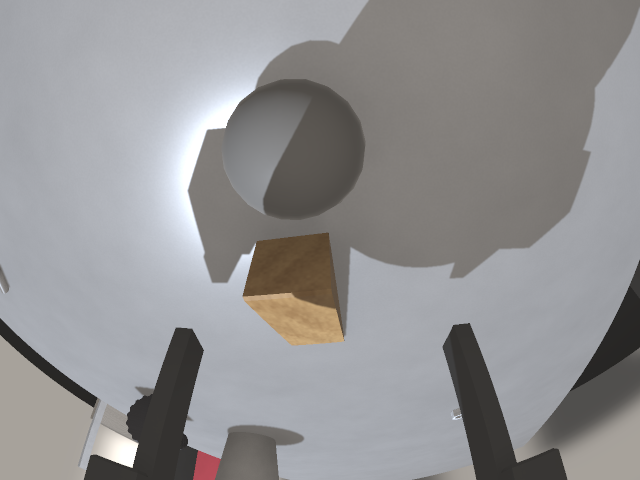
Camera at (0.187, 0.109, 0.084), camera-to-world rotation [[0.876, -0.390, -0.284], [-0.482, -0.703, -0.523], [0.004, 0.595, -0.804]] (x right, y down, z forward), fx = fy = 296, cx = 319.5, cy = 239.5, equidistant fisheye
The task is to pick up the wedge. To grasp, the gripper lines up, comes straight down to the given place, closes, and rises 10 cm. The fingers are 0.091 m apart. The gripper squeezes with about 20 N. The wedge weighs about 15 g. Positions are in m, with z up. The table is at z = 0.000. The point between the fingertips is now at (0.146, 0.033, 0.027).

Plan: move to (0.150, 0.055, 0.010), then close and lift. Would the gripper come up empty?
No.

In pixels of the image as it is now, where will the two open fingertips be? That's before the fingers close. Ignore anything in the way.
(176, 265) and (431, 262)

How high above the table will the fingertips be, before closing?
0.010 m
